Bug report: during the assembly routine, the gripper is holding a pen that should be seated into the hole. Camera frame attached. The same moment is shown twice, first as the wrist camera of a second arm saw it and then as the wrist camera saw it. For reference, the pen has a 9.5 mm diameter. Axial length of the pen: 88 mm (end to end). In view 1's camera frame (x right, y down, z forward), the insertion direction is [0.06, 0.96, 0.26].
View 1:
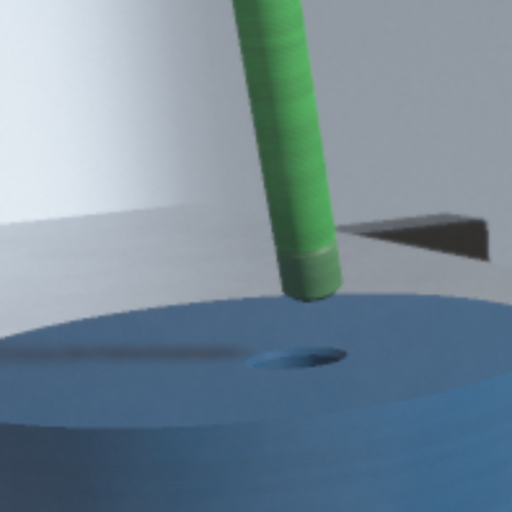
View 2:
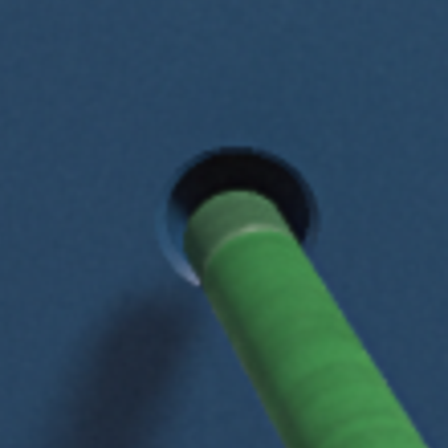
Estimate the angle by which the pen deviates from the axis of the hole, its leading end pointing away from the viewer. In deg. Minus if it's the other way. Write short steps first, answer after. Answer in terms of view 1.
If it were straight, the pen would be seen about 81° from end-on
It's seen about 65° from end-on
Its rear end leans 81 - 65 = 16° toward the viewer, so its leading end points away from the viewer
Answer: 16
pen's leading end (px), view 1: [313, 291]
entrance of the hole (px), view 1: [296, 358]
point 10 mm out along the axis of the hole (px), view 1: [291, 294]
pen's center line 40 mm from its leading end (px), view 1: [272, 36]
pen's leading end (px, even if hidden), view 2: [230, 232]
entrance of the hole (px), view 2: [237, 221]
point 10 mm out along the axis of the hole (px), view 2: [234, 263]
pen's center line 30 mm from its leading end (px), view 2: [327, 400]
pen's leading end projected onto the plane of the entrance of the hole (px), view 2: [233, 190]
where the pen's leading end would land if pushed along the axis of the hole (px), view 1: [318, 355]
